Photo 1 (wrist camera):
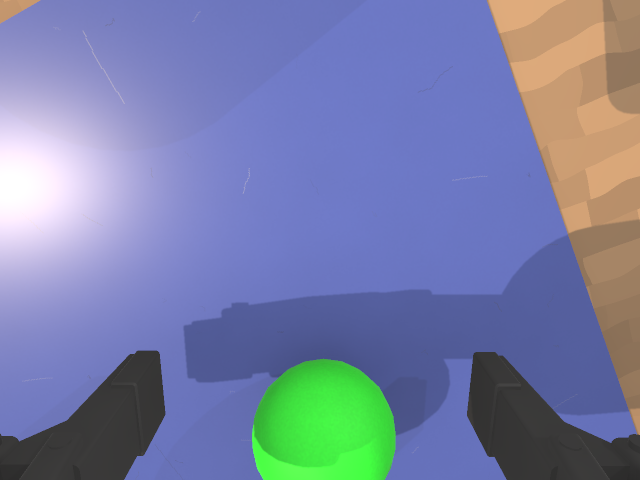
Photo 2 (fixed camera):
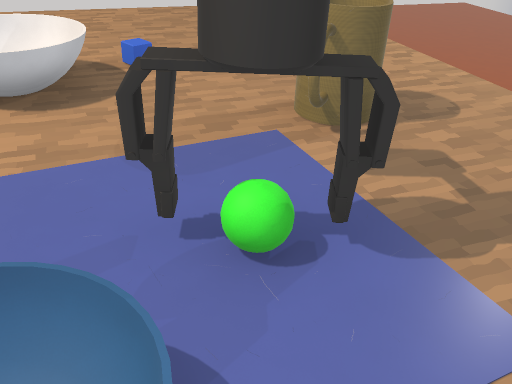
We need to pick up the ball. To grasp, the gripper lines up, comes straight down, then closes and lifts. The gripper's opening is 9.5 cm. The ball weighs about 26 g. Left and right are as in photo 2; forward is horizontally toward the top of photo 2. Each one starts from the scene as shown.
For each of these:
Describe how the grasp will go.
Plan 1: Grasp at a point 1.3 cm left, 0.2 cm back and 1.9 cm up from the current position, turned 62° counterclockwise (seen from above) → It slips out of the fingers as they lift.
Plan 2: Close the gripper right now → It's held firmly, and lifts cleanly.
